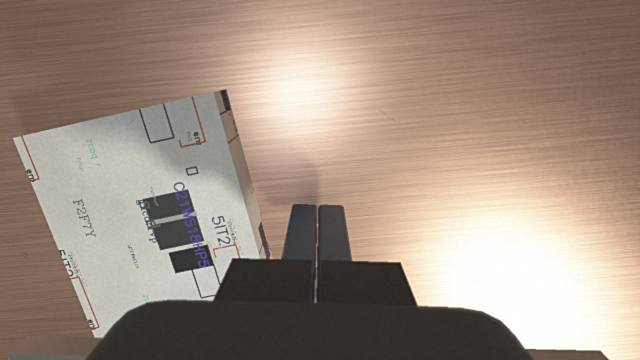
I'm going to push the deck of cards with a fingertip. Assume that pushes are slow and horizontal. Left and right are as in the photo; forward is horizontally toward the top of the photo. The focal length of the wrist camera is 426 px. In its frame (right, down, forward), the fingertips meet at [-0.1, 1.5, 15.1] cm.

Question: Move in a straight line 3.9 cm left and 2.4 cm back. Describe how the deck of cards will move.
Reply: It slides, and turns clockwise by about 25° (seen from above).

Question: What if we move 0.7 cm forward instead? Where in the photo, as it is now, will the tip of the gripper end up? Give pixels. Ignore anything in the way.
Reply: [317, 205]

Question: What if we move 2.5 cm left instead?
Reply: [247, 223]
